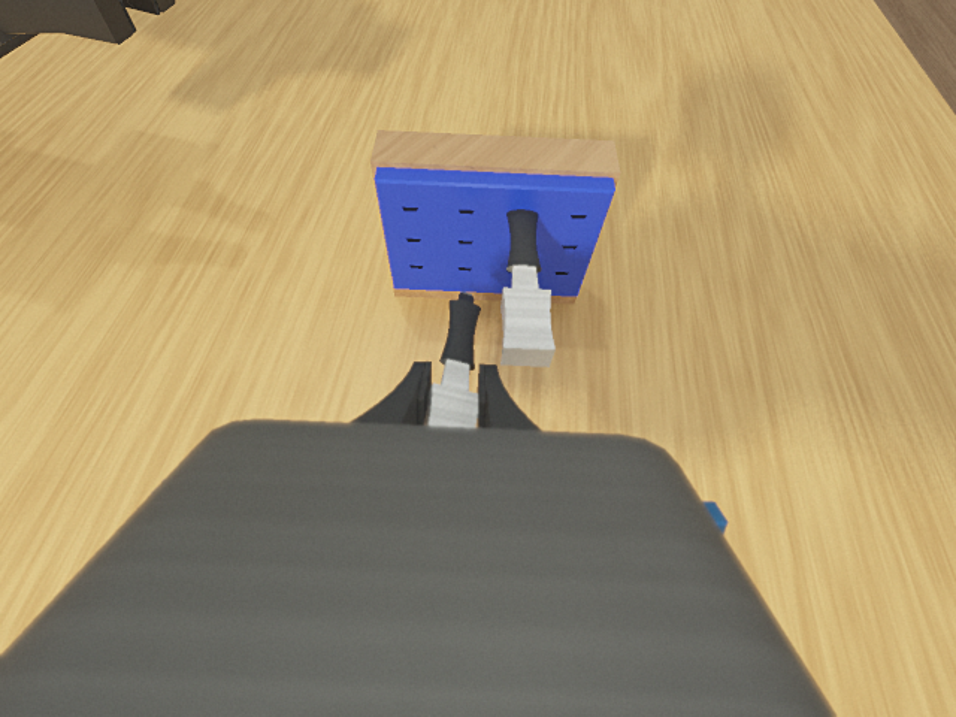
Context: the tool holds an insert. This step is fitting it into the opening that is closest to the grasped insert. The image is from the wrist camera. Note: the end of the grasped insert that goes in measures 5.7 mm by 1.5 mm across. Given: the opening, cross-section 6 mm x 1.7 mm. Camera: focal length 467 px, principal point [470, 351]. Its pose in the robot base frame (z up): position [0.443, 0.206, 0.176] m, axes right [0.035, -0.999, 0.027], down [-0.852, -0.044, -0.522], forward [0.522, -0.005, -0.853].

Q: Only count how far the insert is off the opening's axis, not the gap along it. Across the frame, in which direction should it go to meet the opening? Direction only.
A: left
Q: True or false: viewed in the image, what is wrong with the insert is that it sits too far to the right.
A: True
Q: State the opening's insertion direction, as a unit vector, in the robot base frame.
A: [1.00, 0.00, 0.00]
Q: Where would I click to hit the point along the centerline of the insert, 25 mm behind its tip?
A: [459, 348]
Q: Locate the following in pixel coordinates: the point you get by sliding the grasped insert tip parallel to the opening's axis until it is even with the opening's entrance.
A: [469, 241]
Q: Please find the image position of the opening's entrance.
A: [465, 242]
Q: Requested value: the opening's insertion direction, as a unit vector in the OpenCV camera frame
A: [0.03, -0.85, 0.52]
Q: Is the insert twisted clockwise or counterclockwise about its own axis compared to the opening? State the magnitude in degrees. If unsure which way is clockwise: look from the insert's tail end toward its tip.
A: Can't tell exactly from this view: probably between 32 degrees clockwise and 1 degree counterclockwise. I'd look again from closer, or from another side.
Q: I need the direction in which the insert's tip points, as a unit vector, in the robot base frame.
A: [0.99, -0.05, -0.12]
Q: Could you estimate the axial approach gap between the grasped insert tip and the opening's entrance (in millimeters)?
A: 25.3
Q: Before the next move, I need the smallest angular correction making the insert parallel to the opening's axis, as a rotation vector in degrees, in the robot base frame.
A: [0, -7, 3]
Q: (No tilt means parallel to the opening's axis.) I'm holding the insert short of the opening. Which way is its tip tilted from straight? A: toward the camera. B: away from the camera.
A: B
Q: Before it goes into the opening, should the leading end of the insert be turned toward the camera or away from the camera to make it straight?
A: toward
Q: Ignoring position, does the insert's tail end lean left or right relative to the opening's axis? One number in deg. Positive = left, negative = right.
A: 3
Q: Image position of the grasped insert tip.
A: [466, 293]
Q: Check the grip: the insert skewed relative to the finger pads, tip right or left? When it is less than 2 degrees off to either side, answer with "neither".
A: Right
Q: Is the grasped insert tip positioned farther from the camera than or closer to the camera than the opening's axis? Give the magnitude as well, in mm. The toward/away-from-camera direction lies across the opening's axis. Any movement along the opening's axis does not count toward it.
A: 0.7 mm closer
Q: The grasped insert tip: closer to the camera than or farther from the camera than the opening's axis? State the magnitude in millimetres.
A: 0.7 mm closer
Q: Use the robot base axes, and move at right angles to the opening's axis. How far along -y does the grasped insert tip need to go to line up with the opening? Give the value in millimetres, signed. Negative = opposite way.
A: -1.3
